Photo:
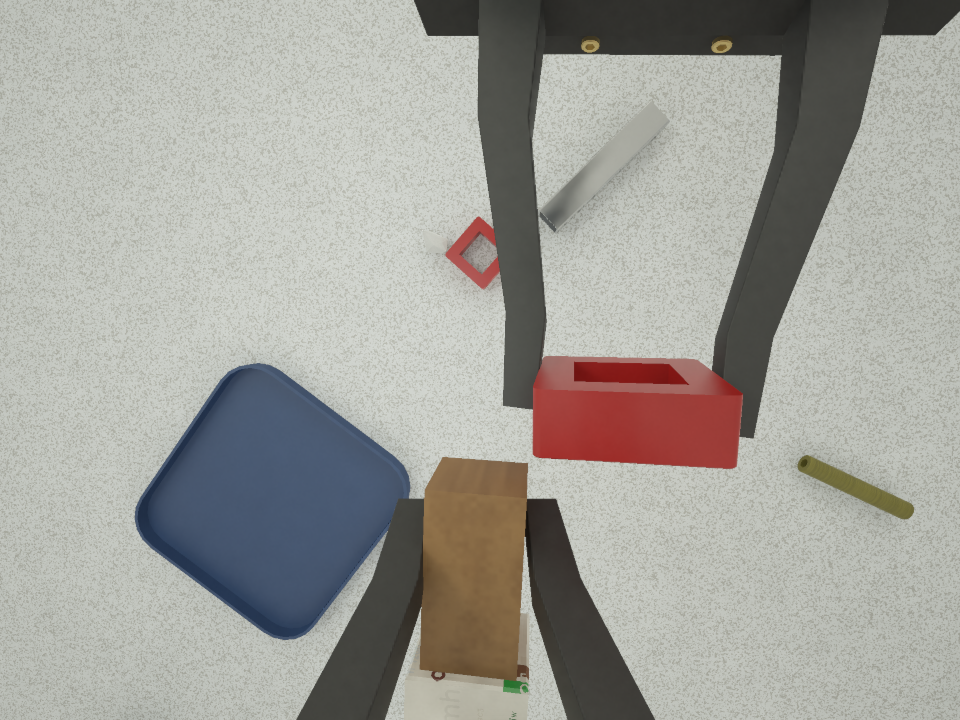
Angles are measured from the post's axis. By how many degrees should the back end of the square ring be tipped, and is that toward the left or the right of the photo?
3°, toward the right.
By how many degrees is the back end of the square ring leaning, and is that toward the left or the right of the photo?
3°, toward the left.
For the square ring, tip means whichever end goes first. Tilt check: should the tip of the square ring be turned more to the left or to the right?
left
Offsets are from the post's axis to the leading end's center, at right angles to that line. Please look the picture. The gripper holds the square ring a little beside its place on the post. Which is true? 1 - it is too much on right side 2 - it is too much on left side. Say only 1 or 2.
1
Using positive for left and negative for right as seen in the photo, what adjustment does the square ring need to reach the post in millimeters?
+30.7 mm
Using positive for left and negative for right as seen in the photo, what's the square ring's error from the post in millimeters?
-30.7 mm
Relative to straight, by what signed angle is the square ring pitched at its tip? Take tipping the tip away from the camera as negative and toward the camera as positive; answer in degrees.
-3°
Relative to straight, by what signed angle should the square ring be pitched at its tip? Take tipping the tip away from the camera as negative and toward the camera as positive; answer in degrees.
+3°
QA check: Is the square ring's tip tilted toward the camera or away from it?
The tip is tilted 3° away from the camera.
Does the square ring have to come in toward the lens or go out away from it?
in
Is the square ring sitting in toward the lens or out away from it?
out
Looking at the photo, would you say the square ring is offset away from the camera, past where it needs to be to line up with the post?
Yes
